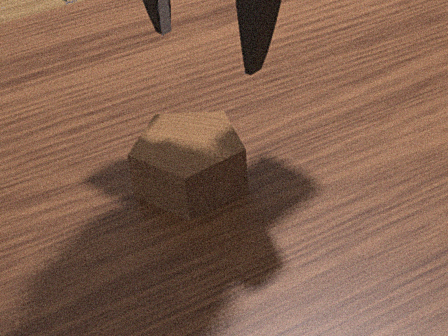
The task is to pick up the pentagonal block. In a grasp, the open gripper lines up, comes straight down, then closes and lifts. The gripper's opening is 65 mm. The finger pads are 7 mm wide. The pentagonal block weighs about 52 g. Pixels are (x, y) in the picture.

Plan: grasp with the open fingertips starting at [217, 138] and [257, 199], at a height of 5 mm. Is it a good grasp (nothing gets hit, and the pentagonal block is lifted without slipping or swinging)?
Yes
